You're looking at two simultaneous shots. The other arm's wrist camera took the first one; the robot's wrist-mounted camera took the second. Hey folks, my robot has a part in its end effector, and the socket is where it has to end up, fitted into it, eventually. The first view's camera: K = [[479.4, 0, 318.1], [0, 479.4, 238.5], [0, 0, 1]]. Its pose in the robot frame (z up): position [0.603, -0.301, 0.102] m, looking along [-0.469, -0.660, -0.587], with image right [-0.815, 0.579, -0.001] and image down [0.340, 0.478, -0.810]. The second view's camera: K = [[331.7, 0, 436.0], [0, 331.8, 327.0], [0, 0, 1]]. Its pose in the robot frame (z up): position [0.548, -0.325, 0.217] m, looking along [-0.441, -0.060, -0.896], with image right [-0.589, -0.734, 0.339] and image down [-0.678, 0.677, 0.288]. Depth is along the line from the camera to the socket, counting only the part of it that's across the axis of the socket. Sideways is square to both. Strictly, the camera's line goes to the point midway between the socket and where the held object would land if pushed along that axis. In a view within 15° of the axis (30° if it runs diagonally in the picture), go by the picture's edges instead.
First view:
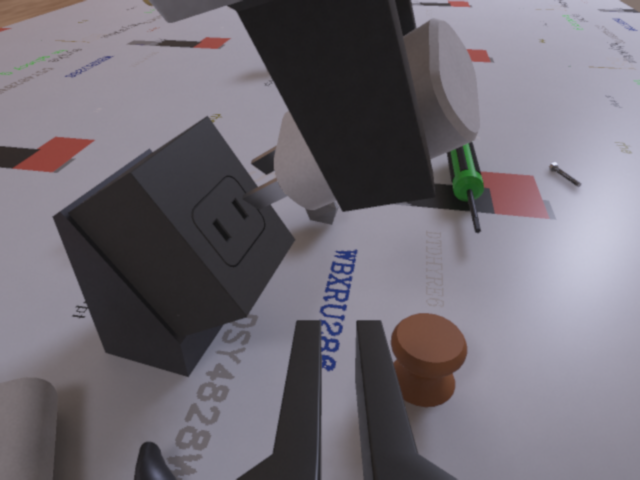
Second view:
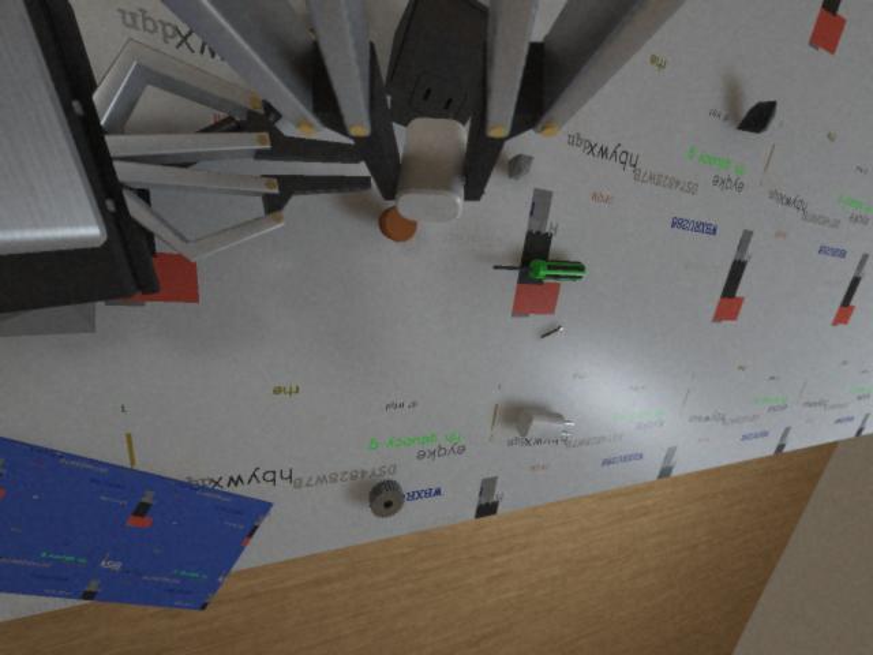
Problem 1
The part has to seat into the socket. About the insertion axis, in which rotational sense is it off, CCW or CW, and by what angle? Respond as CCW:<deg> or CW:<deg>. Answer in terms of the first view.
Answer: CCW:25
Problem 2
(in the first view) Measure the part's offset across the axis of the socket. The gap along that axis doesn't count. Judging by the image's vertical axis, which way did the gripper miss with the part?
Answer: Up
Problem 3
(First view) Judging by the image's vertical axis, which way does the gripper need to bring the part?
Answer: Down
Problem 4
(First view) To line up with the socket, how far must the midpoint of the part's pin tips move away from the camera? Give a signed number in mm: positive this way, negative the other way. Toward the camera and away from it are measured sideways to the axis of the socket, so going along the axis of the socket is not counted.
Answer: 3.8
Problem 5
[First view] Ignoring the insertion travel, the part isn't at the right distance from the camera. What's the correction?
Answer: Move it farther from the camera.
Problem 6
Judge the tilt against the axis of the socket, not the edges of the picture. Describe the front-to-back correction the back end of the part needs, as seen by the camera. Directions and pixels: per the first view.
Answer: Leaning away from the camera
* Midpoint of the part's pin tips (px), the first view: (254, 185)
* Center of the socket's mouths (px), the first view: (231, 219)
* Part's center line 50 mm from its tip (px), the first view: (399, 107)
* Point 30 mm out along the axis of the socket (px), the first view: (304, 185)
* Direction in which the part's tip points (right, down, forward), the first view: [-0.73, 0.28, 0.62]
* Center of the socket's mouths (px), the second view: (437, 99)
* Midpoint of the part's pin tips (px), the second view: (439, 110)
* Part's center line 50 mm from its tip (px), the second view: (431, 183)
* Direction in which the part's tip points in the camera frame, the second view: [0.08, -0.92, 0.39]
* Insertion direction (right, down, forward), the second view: [0.01, -0.95, 0.33]
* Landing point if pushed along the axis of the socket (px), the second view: (439, 86)
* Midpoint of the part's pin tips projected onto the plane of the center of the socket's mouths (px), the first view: (214, 205)
